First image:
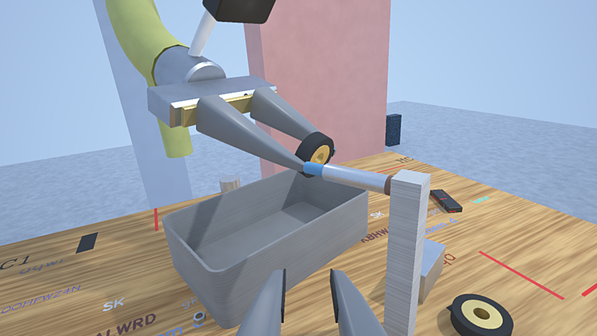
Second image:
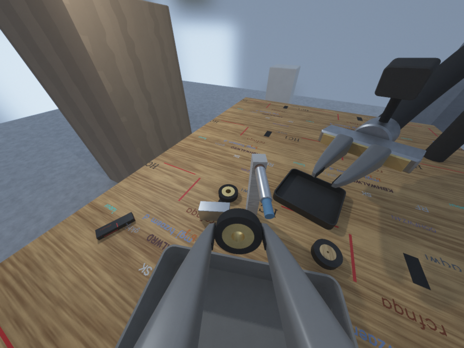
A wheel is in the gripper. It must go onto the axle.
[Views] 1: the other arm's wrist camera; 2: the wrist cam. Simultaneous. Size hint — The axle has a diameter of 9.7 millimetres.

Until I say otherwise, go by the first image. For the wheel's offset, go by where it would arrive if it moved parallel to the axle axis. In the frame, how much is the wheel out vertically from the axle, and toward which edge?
10 mm, toward the top edge
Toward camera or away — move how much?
29 mm toward the camera.
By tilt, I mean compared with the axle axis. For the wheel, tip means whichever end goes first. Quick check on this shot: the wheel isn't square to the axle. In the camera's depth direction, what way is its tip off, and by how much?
Away from the camera, 4°
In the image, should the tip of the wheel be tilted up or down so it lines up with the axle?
up
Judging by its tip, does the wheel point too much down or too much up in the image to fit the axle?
down
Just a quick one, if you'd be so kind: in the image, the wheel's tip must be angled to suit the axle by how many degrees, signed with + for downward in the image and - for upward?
-20°
